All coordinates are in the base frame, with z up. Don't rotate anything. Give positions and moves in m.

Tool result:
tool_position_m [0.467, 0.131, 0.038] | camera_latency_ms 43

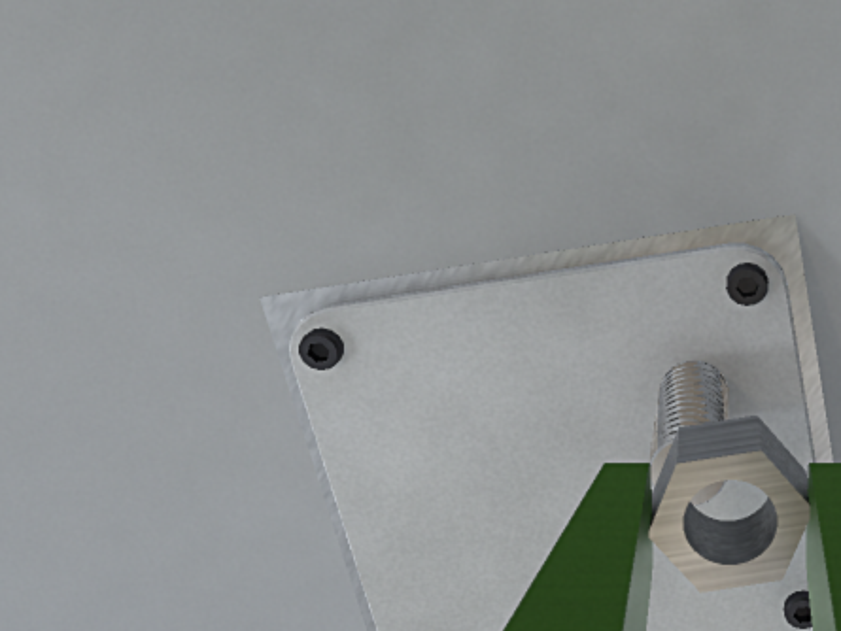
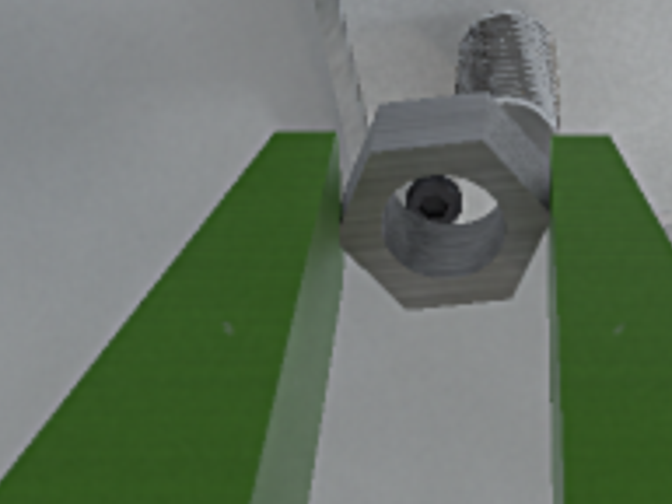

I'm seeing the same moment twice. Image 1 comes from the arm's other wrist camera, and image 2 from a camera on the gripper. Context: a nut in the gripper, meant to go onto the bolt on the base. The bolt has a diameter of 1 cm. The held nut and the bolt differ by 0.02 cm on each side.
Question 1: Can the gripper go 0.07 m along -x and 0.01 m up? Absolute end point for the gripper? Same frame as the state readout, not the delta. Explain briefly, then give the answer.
Now at [0.467, 0.131, 0.038]
Move by [-0.070, 0.000, 0.010]
x: 0.467 - 0.070 = 0.397
y: 0.131 + 0.000 = 0.131
z: 0.038 + 0.010 = 0.048
=> [0.397, 0.131, 0.048]
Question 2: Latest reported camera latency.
43 ms
